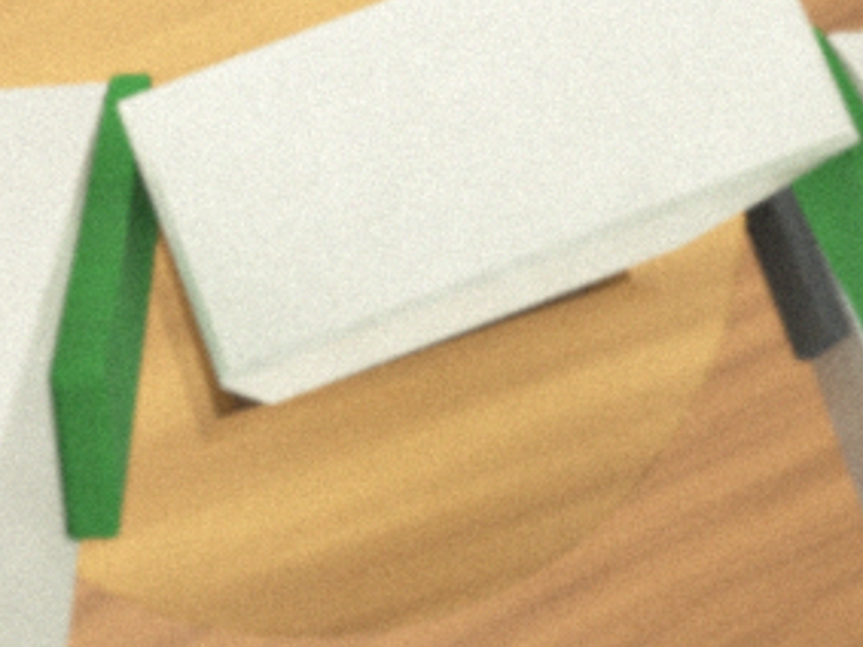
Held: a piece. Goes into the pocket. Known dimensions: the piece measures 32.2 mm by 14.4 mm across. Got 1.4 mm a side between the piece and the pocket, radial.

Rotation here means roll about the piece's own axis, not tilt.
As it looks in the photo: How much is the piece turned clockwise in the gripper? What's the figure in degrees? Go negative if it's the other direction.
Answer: -17.3

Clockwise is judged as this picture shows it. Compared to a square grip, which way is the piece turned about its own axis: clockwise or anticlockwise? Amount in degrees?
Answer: Anticlockwise, 17.3°
